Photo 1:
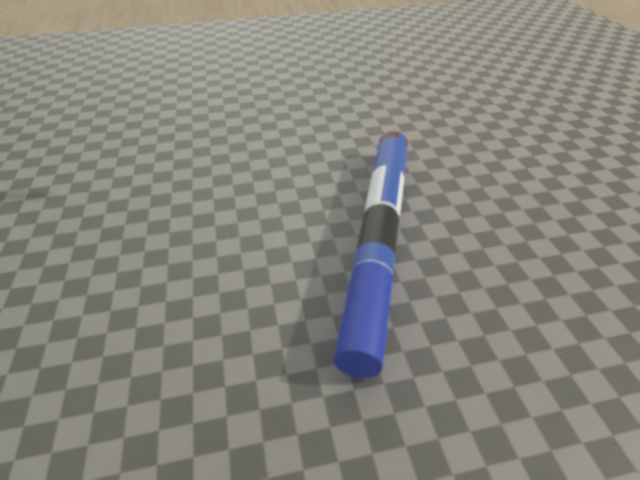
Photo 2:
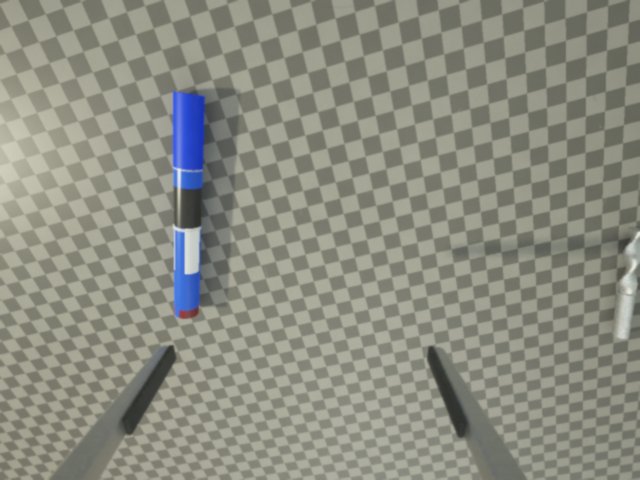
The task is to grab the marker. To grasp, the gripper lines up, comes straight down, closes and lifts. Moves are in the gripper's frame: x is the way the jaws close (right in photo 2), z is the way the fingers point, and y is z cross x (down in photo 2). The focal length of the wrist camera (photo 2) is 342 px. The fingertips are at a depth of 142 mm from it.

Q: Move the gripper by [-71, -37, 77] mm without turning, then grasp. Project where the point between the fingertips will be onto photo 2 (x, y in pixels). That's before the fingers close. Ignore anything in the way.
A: [187, 212]

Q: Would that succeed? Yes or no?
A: No

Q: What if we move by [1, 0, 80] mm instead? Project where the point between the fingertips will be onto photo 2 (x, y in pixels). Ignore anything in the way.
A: [310, 268]

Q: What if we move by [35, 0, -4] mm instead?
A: [387, 358]

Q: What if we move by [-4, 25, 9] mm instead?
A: [294, 381]

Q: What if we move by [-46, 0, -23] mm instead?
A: [166, 395]
